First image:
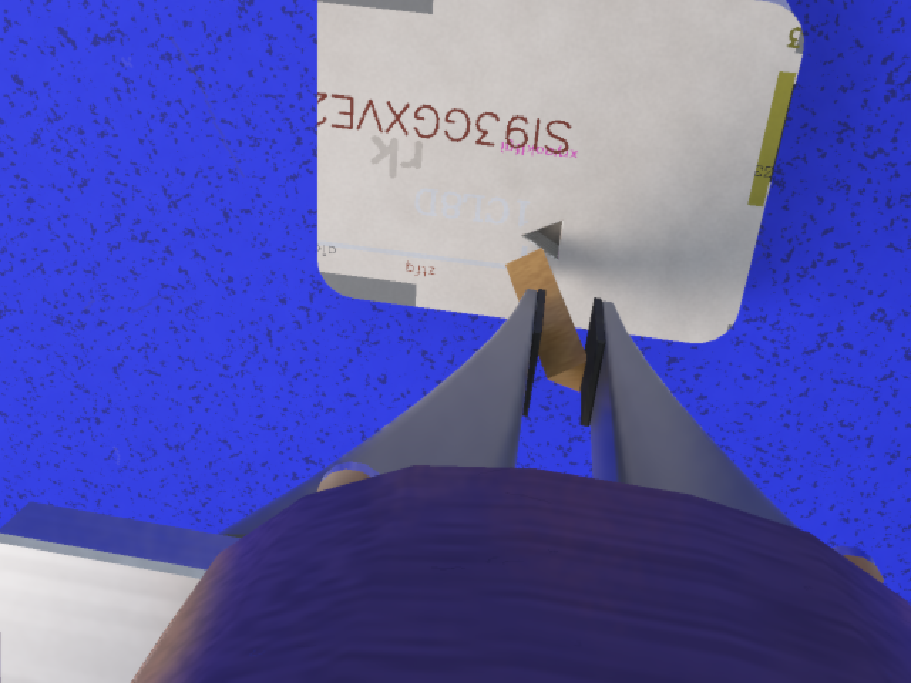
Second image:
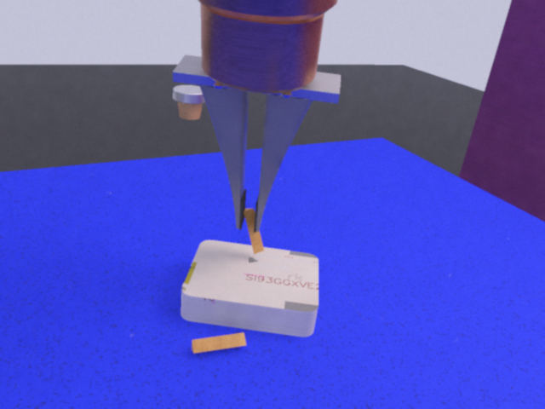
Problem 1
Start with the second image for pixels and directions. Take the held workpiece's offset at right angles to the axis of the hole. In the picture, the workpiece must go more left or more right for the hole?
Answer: More left
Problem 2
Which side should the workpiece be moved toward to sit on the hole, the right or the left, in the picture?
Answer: left
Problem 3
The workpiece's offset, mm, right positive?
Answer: 3.2 mm
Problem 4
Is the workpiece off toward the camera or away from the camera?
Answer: away from the camera
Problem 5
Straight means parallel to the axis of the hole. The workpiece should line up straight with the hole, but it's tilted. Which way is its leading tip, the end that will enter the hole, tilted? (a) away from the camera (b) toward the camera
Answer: b
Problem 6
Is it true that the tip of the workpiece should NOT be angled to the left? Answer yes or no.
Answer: no
